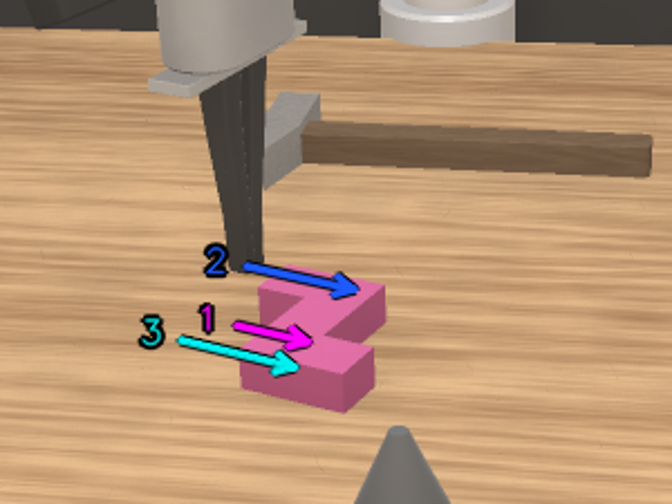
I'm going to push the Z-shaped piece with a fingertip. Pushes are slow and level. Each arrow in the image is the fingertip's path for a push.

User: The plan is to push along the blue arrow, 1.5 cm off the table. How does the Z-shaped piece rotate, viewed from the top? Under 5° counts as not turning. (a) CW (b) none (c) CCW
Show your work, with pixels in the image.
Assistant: The push goes from (246, 266) to (353, 289).
In the image, it goes mostly right.
The center of mass is at (314, 335). Projected to the push's height, it's at (314, 324).
The push's line passes above the center of mass.
Pushing right, above the center of mass, turns it clockwise.
Answer: a
